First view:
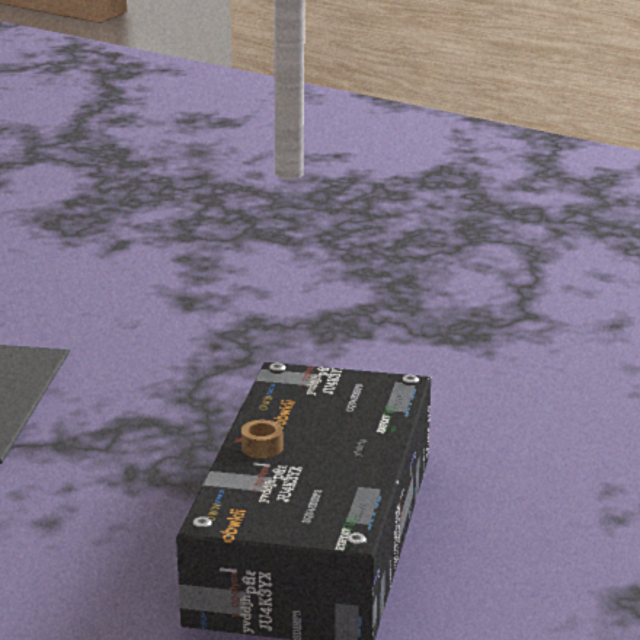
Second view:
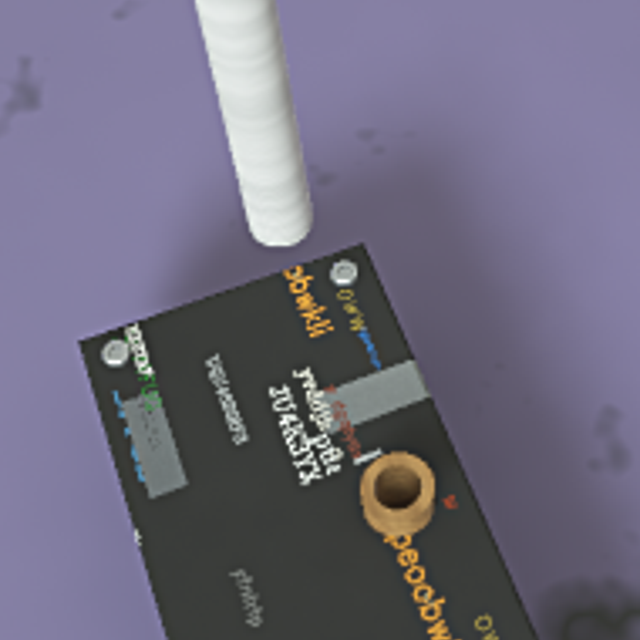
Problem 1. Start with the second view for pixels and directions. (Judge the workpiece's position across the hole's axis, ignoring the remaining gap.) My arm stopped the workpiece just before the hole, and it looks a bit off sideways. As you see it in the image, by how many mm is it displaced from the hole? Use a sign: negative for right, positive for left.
+9.7 mm
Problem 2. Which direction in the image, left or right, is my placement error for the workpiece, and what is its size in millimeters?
Left, 9.7 mm
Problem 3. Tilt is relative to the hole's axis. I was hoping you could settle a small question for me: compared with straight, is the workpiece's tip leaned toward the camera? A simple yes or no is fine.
No
